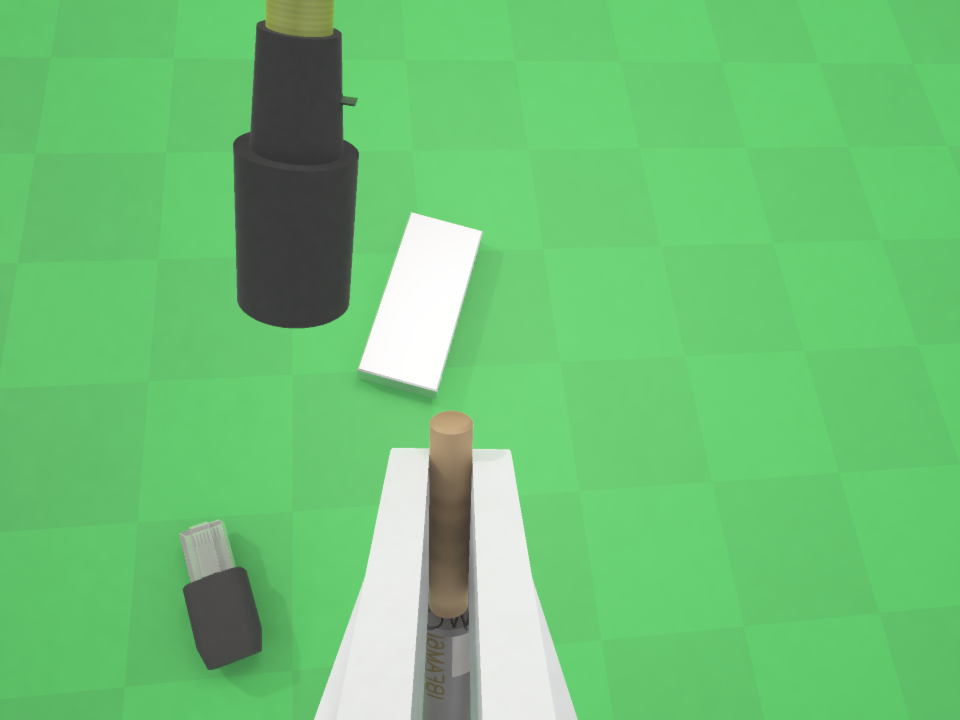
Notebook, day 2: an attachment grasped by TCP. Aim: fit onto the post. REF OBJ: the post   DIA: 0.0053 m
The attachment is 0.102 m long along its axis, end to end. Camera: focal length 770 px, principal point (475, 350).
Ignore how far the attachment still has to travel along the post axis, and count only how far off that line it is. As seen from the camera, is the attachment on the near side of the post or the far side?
far
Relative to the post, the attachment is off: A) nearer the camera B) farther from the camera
B
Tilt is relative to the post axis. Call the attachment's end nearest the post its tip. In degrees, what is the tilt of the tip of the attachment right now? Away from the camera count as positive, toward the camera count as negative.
+8°
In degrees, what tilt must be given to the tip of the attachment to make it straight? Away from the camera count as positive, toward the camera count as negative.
-8°
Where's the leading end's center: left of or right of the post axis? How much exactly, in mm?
Left, 20 mm
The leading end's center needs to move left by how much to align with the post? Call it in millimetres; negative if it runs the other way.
-20
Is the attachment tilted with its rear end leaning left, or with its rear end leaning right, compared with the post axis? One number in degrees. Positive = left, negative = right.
-6
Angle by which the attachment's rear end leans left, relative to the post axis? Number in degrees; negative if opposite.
-6
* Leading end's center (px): (294, 300)
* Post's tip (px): (451, 419)
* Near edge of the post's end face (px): (453, 429)
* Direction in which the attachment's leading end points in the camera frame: [-0.14, 0.83, 0.54]
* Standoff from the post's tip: 3 mm
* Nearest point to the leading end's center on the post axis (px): (451, 394)
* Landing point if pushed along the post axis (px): (295, 321)
